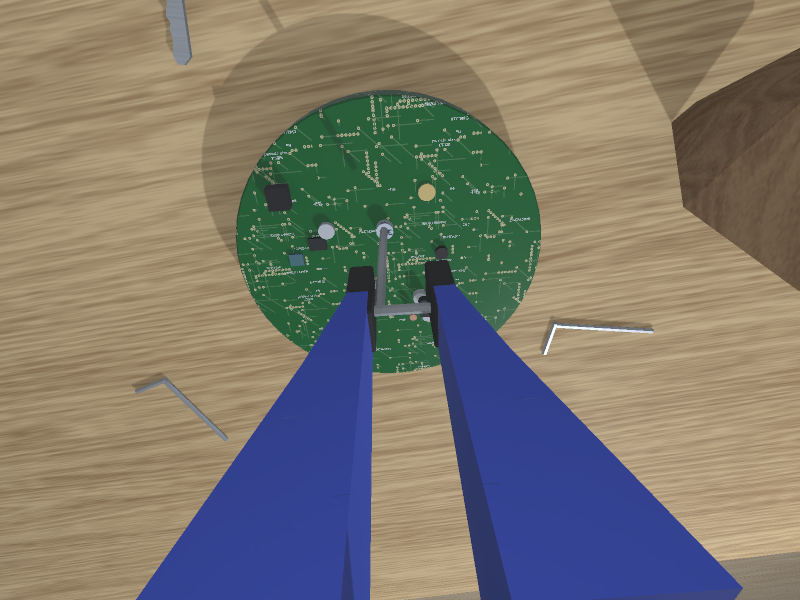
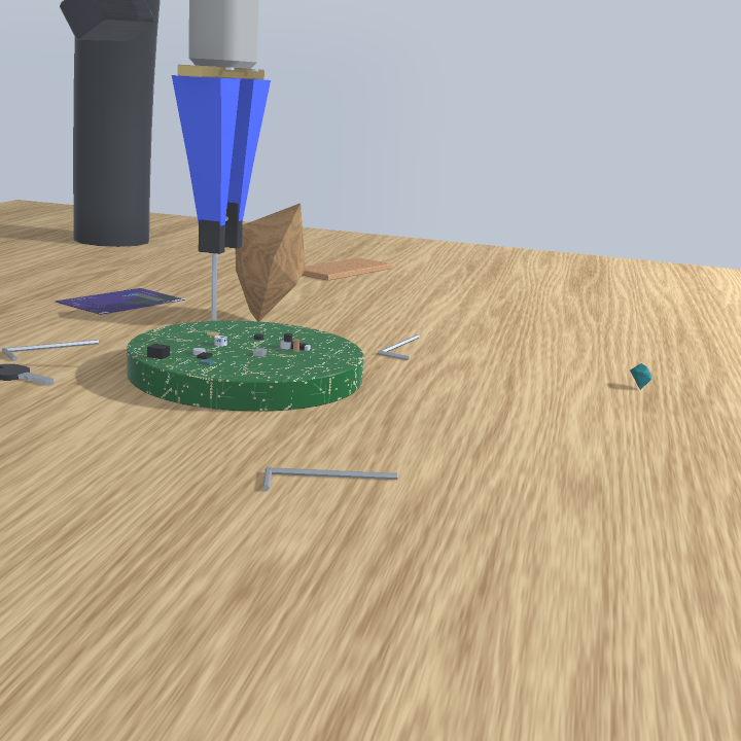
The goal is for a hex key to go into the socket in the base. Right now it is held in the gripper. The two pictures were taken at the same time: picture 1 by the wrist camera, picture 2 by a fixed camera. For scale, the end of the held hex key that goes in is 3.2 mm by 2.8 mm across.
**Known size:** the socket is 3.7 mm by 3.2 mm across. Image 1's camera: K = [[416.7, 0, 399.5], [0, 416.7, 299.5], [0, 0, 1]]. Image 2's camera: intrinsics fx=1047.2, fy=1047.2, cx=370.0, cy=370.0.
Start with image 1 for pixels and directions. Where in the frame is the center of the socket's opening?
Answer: (384, 231)
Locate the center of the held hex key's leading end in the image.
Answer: (383, 229)
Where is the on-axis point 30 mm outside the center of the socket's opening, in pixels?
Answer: (385, 262)
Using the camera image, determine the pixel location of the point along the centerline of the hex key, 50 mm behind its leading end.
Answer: (380, 290)
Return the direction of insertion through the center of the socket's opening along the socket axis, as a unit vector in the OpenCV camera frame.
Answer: [-0.04, -0.53, 0.84]
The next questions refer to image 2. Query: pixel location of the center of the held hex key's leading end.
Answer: (213, 320)
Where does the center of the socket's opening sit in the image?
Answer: (220, 337)
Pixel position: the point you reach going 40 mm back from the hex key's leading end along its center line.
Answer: (214, 257)
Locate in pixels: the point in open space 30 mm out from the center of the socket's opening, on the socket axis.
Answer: (222, 289)
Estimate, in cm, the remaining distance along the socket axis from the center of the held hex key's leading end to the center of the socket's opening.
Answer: 0.98 cm
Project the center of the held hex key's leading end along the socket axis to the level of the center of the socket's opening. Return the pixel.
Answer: (213, 335)
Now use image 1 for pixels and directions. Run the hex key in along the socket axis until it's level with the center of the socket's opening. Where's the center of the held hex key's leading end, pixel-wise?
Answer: (383, 221)
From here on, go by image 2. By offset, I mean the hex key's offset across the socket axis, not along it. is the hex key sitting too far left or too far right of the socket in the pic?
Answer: too far left
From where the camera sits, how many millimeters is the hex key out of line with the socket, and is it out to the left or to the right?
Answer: 4.5 mm, to the left
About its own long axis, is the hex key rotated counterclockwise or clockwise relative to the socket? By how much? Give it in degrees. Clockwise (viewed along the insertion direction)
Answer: Hard to tell from this view: probably between 21° clockwise and 14° counterclockwise. I'd look again from closer, or from another side.
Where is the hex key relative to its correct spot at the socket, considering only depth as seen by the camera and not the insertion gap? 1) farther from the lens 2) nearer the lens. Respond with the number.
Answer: 1
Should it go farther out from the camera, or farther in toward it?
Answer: Farther in toward the camera, 2.1 mm.
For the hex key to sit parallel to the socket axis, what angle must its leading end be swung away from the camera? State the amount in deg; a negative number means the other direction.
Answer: -1
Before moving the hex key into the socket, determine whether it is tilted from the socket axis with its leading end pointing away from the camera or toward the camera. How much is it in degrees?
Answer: away, 1°
